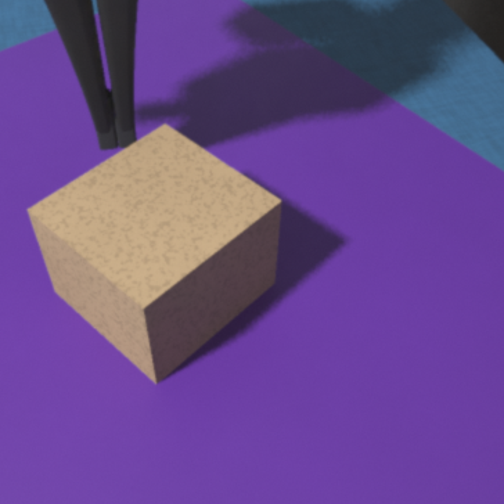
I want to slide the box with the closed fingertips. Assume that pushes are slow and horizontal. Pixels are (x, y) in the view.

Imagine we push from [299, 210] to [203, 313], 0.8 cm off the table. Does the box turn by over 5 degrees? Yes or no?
Yes
